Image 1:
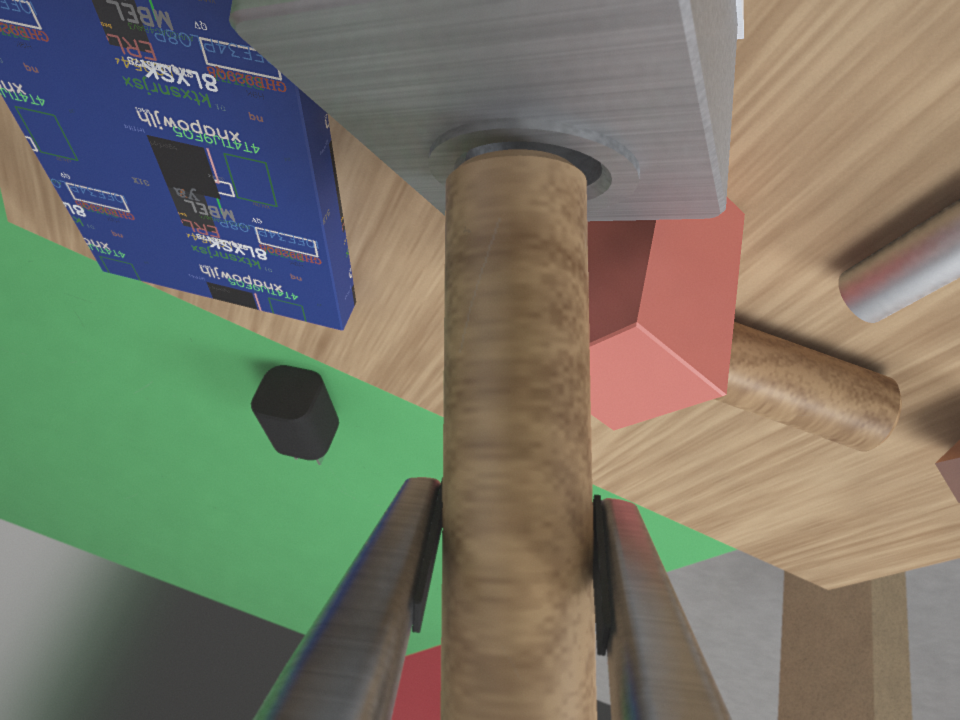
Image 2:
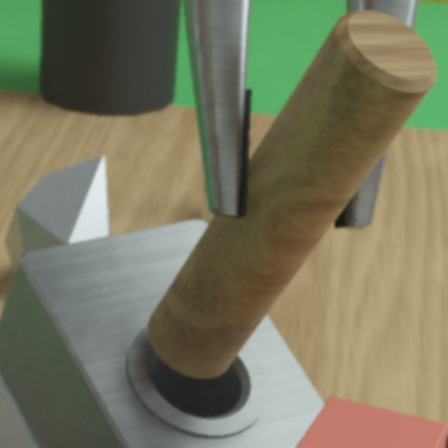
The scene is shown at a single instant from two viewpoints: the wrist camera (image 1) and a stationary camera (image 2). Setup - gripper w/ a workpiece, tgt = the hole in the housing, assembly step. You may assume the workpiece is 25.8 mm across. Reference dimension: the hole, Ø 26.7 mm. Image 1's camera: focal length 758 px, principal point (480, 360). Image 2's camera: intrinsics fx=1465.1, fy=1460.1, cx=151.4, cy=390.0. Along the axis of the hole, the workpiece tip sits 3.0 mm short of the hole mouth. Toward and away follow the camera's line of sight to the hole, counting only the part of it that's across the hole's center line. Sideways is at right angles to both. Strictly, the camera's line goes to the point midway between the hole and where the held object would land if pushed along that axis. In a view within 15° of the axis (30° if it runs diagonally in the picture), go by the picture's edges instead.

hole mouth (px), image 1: (532, 176)
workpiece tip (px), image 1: (515, 174)
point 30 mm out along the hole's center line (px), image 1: (516, 327)
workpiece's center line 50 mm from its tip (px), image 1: (516, 447)
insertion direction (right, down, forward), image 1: [0.11, -0.98, 0.15]
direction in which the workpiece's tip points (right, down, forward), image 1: [0.00, -0.99, 0.15]
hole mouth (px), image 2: (198, 374)
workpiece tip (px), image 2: (187, 345)
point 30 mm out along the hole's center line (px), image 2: (234, 305)
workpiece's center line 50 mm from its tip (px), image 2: (267, 226)
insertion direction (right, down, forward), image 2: [-0.29, 0.59, 0.75]
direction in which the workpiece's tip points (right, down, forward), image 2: [-0.39, 0.58, 0.72]
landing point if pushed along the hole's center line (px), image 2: (183, 351)
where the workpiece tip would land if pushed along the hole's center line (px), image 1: (517, 158)

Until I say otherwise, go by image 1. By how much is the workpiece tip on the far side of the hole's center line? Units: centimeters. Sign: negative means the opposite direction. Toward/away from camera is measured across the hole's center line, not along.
-0.76

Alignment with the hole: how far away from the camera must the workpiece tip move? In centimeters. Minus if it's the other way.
0.76

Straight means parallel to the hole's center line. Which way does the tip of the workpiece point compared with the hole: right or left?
Left

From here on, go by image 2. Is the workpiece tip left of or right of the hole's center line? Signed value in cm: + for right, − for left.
-0.65
